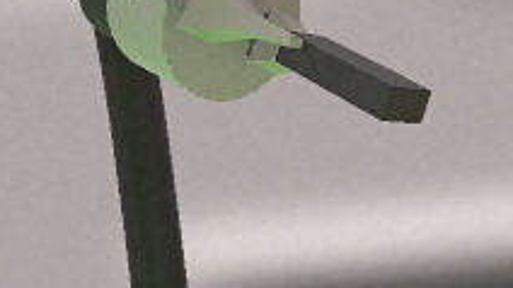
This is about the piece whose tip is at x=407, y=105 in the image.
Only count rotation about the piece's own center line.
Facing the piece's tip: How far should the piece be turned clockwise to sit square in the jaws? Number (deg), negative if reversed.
15

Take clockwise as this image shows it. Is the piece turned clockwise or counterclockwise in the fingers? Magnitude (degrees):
15° counterclockwise
